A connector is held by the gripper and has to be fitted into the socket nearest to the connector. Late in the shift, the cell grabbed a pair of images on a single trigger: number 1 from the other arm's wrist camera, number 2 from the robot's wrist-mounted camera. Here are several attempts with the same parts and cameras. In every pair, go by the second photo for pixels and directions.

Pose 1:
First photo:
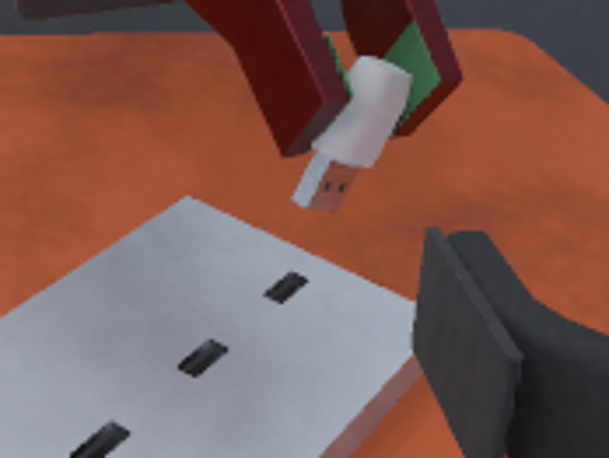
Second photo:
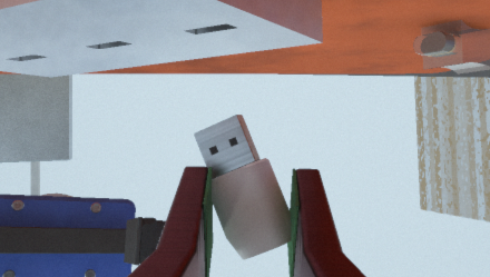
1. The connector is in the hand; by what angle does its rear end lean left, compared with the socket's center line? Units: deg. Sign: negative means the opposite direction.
-20.2
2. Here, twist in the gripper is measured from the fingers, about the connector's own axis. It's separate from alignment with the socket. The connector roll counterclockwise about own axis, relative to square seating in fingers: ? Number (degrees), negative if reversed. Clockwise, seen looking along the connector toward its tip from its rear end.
17.3
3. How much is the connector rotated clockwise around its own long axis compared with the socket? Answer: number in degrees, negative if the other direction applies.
14.3
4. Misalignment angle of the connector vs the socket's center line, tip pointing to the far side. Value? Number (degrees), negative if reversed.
5.3

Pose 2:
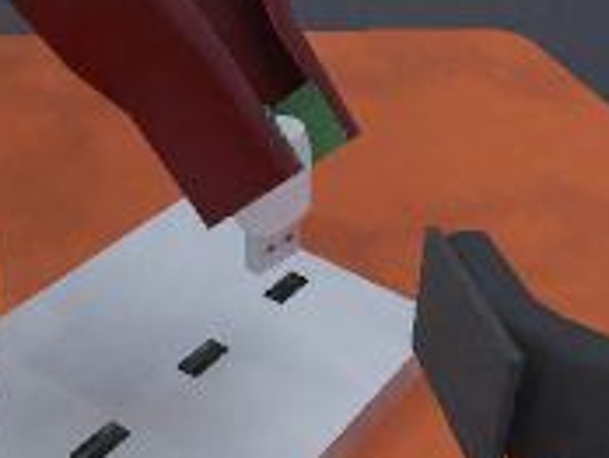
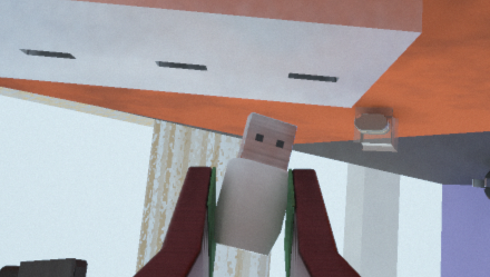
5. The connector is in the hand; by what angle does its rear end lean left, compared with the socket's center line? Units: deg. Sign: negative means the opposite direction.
8.6
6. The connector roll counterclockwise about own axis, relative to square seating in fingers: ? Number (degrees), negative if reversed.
-13.7
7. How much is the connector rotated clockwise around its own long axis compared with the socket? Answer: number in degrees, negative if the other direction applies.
12.9
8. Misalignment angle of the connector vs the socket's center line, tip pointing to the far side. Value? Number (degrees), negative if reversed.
5.7

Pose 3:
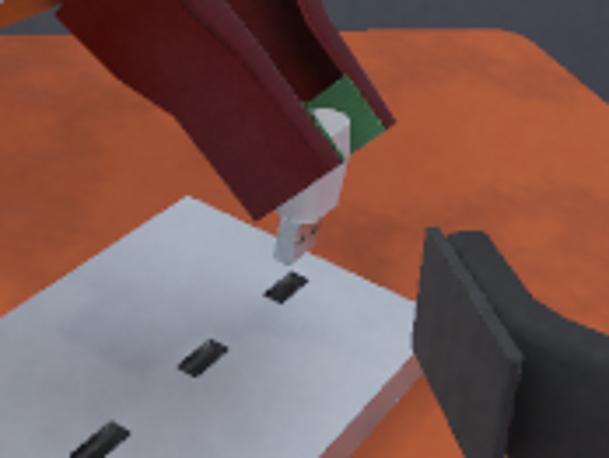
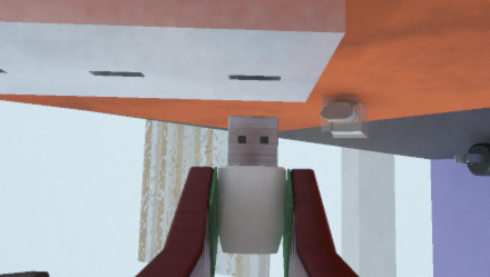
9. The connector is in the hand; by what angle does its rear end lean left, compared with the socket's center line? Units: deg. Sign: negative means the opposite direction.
0.0
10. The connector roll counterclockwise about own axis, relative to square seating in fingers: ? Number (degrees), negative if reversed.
0.0
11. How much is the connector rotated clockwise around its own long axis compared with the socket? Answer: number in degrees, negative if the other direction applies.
0.0
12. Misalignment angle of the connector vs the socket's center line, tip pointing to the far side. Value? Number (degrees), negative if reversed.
0.0
